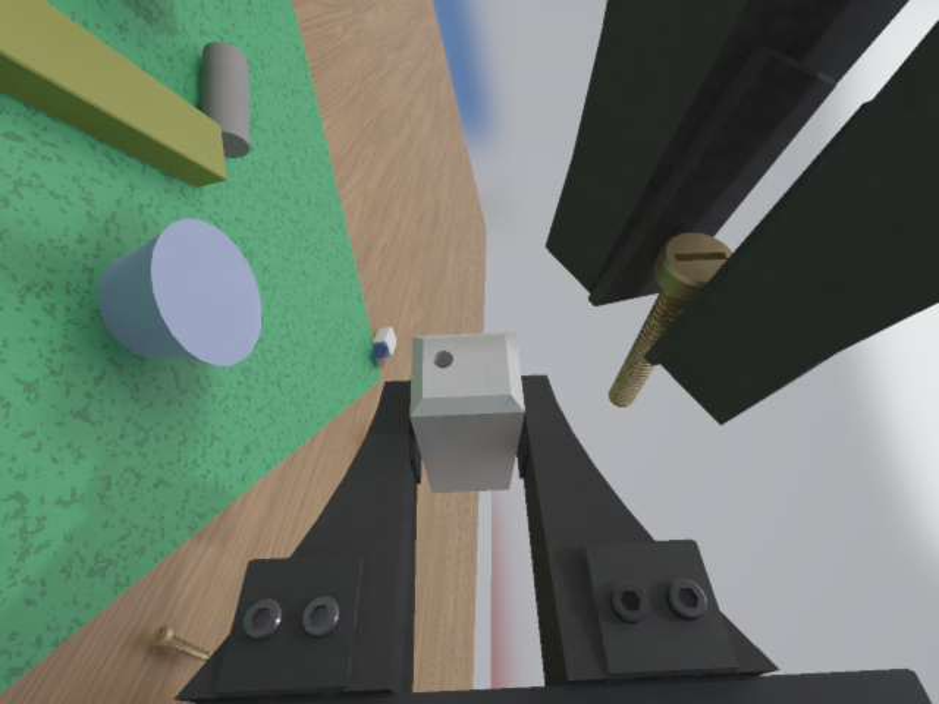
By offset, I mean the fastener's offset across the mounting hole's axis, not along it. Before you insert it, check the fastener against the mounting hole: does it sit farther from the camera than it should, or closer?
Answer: Closer

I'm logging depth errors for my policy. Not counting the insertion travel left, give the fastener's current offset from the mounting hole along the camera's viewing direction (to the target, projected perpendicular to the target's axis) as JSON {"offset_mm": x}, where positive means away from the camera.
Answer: {"offset_mm": -17.7}

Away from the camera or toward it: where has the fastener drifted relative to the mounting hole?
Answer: Toward it

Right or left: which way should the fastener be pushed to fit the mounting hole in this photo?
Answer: It should be pushed to the left.

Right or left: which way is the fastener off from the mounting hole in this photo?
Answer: It's off to the right.
